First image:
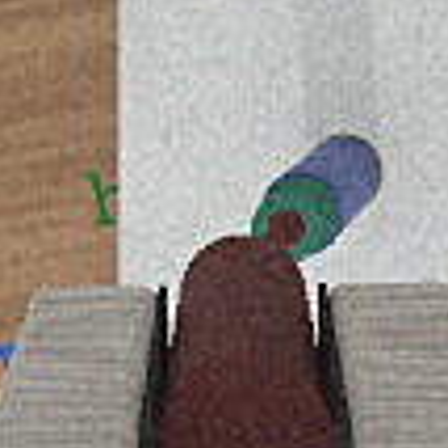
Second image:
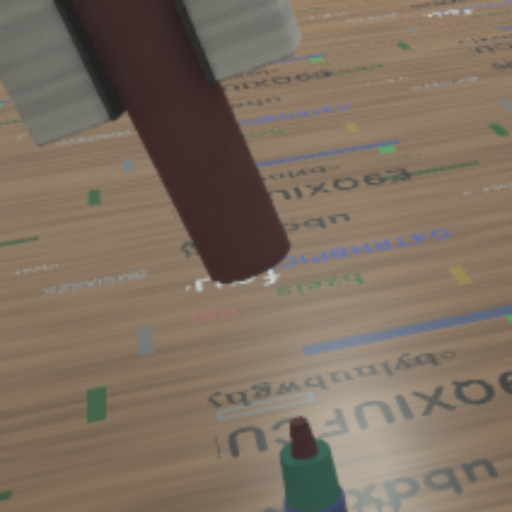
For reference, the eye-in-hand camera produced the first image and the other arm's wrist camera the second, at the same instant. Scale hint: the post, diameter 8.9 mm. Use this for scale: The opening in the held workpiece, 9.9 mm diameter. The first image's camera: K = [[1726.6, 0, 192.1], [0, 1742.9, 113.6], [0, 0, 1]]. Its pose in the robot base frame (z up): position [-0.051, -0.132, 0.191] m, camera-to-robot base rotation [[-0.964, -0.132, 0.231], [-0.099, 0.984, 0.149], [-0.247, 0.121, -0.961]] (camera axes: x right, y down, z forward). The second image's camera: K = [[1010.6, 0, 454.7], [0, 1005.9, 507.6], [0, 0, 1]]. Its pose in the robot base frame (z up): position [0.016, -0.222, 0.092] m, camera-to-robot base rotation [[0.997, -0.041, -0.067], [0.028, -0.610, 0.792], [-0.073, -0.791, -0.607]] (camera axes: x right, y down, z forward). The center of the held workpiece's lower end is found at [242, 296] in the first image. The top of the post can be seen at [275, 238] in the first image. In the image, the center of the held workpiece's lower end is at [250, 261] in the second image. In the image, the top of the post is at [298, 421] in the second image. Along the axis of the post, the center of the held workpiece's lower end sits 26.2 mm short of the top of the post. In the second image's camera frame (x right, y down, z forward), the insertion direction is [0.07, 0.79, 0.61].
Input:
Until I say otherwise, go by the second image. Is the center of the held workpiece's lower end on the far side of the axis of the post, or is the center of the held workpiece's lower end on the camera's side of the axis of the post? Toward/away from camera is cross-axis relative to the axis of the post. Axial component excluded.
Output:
Far side

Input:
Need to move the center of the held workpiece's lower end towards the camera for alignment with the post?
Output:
Yes

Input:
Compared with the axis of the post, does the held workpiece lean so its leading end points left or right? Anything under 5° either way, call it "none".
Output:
Right

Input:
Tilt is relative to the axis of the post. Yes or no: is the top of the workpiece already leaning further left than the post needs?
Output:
yes
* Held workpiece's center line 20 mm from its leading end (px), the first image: [243, 349]
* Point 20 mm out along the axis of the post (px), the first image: [234, 277]
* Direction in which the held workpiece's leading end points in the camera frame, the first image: [0.03, -0.11, 0.99]
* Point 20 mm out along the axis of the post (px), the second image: [275, 302]
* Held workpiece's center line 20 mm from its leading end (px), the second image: [185, 121]
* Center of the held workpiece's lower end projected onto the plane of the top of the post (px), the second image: [284, 421]
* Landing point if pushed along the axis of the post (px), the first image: [295, 242]

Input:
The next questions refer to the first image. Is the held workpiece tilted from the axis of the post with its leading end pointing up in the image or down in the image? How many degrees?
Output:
1° down
